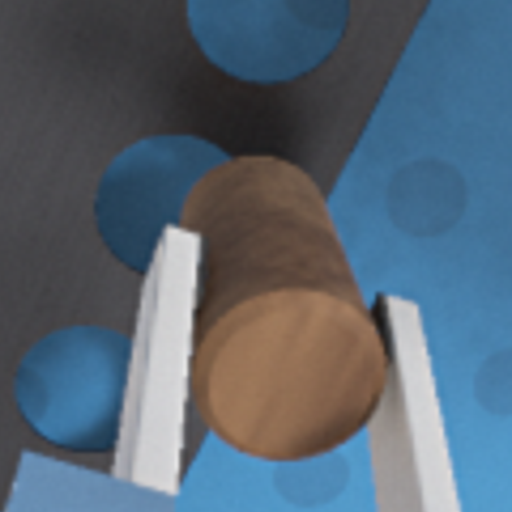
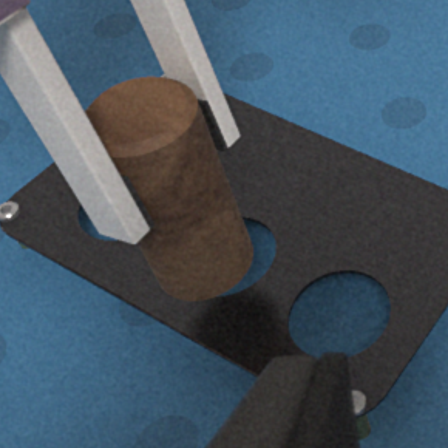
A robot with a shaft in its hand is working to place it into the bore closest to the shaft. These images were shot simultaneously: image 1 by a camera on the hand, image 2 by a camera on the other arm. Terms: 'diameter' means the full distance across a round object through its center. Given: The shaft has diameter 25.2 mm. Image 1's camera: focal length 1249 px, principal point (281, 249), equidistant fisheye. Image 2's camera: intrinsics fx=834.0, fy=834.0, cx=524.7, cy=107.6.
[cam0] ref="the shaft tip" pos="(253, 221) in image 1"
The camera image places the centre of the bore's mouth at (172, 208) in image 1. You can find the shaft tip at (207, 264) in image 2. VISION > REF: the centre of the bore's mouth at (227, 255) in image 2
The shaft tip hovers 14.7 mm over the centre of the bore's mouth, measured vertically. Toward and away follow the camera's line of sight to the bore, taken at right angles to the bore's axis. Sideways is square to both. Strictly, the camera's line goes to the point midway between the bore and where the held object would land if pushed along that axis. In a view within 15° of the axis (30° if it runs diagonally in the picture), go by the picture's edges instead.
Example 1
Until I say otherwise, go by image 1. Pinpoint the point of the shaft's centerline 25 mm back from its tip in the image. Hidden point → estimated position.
(266, 279)
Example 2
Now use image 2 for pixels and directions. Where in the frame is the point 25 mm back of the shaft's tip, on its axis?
(181, 207)
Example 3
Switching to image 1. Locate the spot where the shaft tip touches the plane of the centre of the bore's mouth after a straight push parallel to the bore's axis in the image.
(246, 193)
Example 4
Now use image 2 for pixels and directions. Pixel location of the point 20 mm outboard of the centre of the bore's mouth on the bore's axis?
(209, 213)
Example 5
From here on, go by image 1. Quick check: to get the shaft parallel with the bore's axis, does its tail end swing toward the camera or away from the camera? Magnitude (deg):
0 degrees
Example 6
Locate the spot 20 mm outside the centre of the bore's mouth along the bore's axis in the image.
(175, 249)
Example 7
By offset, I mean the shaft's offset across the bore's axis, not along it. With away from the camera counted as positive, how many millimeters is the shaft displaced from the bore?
-1 mm
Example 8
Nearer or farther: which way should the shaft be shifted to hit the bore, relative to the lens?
Farther
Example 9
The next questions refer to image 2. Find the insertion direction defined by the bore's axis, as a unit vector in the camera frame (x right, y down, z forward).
[0.00, 0.71, 0.70]
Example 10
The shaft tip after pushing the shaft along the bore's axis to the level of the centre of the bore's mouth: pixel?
(221, 294)
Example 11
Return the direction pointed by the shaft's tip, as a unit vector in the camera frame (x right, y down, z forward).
[0.00, 0.71, 0.70]
